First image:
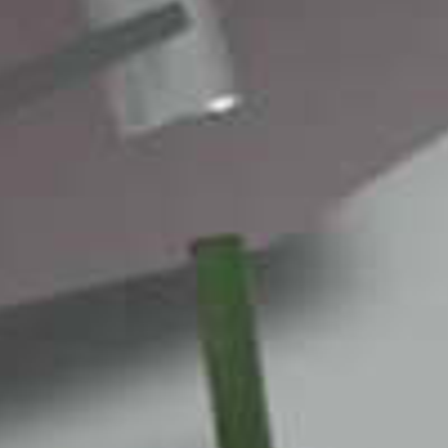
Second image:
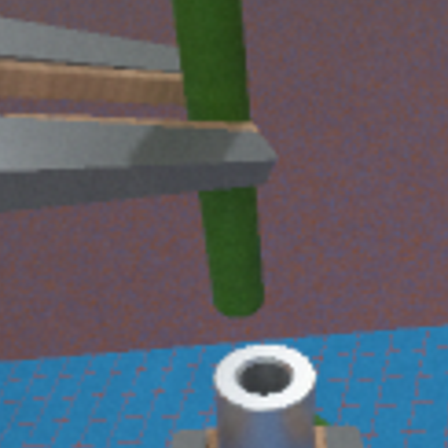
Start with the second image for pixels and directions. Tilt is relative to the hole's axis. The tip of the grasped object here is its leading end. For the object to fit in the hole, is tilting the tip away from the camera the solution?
No
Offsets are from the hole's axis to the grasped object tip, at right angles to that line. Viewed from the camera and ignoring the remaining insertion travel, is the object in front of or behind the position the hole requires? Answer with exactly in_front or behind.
in_front
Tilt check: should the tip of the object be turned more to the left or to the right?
left
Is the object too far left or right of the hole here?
left
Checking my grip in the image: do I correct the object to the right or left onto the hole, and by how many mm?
Right, 4.2 mm
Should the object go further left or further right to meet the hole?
right
